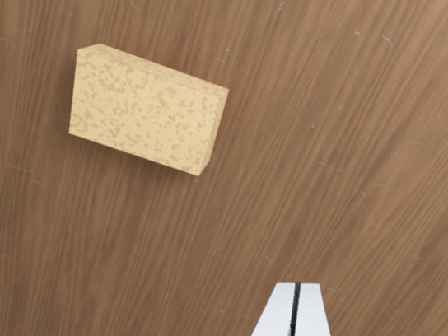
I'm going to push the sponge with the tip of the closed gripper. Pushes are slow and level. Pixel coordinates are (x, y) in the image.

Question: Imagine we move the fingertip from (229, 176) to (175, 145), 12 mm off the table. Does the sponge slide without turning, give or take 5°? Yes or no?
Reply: No
